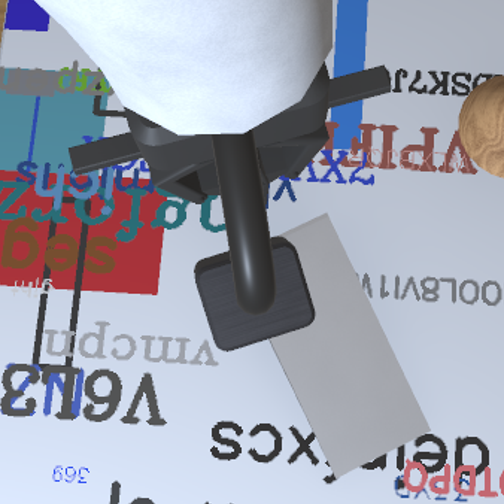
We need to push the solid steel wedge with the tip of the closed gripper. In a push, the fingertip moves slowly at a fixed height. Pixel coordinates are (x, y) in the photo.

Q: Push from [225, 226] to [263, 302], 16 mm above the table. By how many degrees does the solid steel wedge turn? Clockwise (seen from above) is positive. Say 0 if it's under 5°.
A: -15
